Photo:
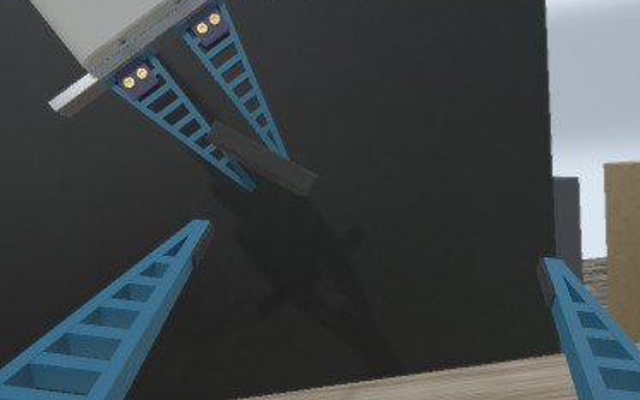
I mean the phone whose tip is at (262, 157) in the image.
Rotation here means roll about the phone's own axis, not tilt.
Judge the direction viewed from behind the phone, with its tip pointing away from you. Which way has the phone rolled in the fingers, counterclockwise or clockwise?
clockwise
